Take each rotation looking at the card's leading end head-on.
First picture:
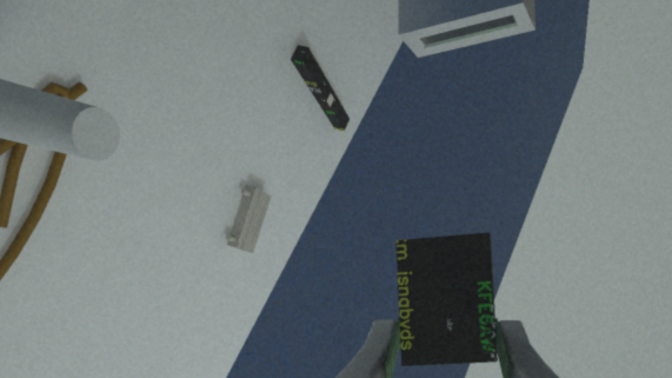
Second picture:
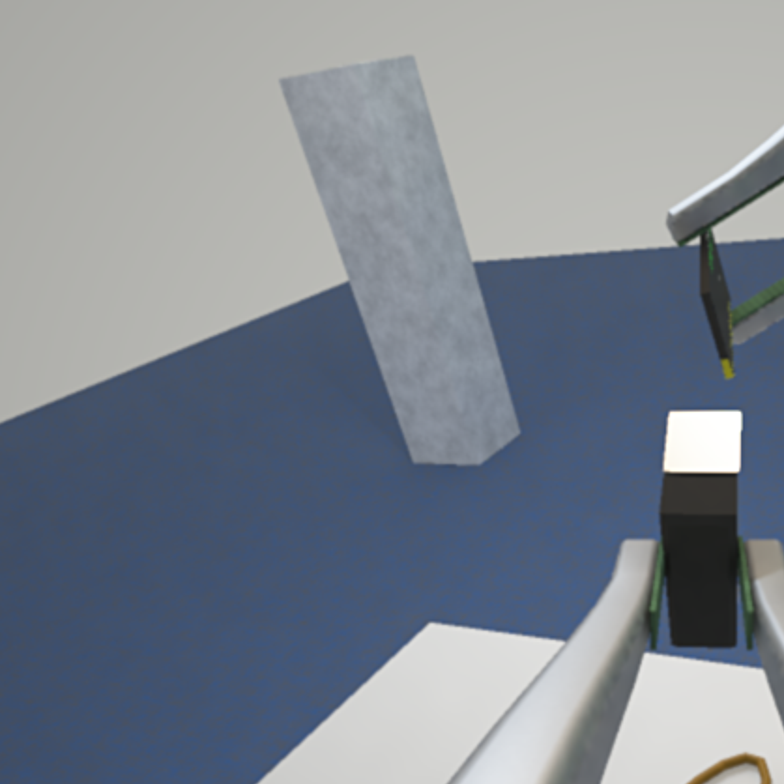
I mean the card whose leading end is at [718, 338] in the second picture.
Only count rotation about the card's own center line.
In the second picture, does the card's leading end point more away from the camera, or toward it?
Toward
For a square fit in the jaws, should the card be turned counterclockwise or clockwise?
Counterclockwise
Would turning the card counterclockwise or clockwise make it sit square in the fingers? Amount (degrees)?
Counterclockwise, 11°
